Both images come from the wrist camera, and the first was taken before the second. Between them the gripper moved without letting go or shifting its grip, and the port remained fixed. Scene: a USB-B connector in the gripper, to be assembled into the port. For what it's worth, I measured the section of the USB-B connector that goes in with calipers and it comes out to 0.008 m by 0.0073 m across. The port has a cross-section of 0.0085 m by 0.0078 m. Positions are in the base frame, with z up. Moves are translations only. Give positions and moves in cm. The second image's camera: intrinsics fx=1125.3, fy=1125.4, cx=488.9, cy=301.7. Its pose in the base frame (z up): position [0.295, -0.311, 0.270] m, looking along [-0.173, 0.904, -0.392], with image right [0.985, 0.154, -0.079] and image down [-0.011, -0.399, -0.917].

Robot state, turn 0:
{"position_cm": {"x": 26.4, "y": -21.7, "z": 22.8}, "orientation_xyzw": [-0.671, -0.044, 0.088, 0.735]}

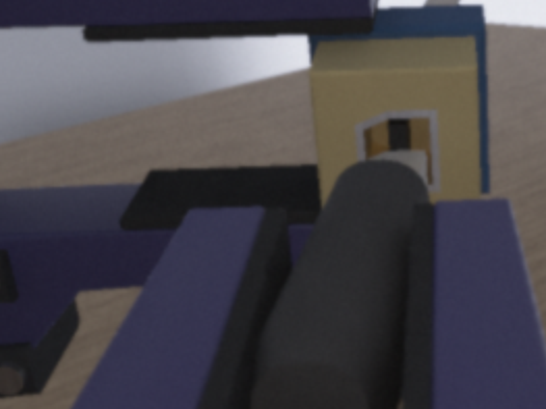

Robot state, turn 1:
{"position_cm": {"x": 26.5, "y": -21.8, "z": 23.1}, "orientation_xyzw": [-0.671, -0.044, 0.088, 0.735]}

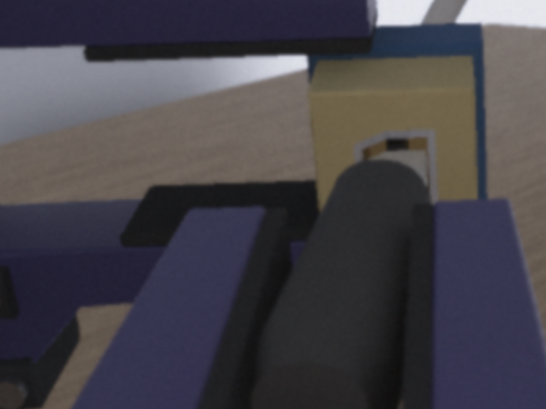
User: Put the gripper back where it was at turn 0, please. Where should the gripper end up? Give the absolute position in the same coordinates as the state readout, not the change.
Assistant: {"x": 26.4, "y": -21.7, "z": 22.8}
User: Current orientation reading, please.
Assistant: [-0.671, -0.044, 0.088, 0.735]
